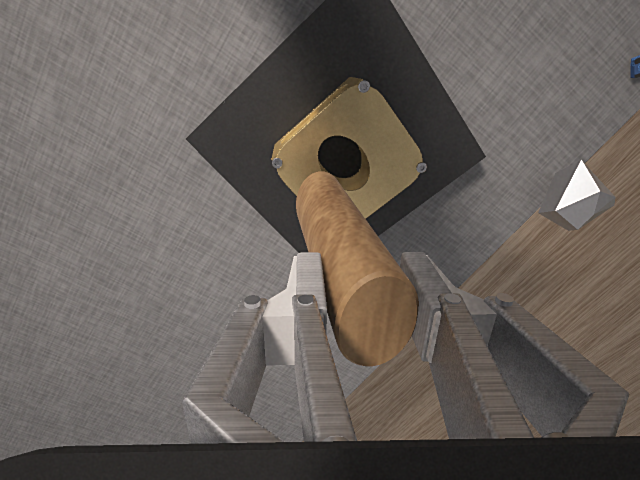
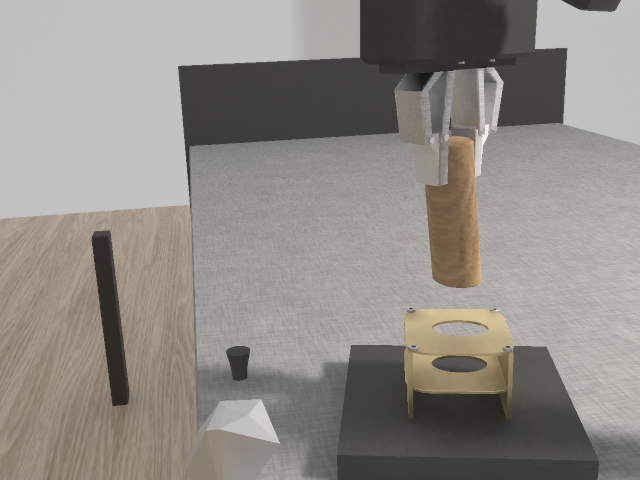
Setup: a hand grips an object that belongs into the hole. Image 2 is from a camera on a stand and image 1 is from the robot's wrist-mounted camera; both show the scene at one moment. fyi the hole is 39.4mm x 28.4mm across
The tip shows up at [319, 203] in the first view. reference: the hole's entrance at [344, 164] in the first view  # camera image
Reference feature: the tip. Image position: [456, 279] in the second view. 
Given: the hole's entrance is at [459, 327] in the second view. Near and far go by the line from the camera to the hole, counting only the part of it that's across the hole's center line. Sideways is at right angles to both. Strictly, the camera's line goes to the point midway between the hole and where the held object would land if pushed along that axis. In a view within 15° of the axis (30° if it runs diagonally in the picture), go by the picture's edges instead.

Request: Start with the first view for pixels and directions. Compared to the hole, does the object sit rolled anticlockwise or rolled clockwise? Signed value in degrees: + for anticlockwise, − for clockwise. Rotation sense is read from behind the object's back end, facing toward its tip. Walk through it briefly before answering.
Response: Across its tip, its midline runs from [298, 204] to [340, 202]
Matched to the hole, that would run from [303, 217] to [336, 189]
So it's rolled about 41° clockwise
So: -41
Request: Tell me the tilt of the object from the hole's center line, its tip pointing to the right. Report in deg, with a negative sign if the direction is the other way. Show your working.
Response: Tip at [319, 203]
50 mm back along its center line: [339, 244]
If it were straight, that would be at [327, 242]
The difference has a component of 10.5 px to the right
At about 2.24 px/mm, that's 10.5 / 2.24 = 4.7 mm
Its back end leans asin(4.7 / 50) = 5° that way, so its tip points to the left
So: -5
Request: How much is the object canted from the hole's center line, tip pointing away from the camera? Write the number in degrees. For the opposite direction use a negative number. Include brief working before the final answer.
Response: If it were straight, the object would be seen about 21° from end-on
It's seen about 24° from end-on
Its back end leans 24 - 21 = 3° further from the camera, so its tip points nearer to the camera
So: -3
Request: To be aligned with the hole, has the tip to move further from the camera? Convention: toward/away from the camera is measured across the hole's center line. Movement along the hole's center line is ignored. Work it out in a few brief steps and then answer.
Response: The first view: tip at [319, 203], hole at [344, 164]
The second view: tip at [456, 279], hole at [459, 327]
Let g be the gap along the axis, d the offset away from the first view's camera, and s the offset to the right in the first view
s ≈ -21.6 mm
In the first view it looks 12.5 mm out along the axis: 0.28 g + 0.95 d + 0.16 s = 12.5
In the second view it looks 34.6 mm out along the axis: 0.92 g + 0.1 d - 0.38 s = 34.6
Solving: g = 27.8 mm, d = 8.6 mm
So: no
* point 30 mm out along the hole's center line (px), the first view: [351, 177]
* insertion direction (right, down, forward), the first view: [-0.04, -0.44, 0.90]
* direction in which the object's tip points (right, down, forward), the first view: [-0.15, -0.45, 0.88]
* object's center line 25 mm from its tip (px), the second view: [454, 248]
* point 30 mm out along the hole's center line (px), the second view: [460, 288]
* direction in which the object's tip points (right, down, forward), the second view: [0.13, 0.93, 0.34]
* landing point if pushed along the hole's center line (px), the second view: [456, 315]
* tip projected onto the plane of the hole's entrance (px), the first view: [316, 188]
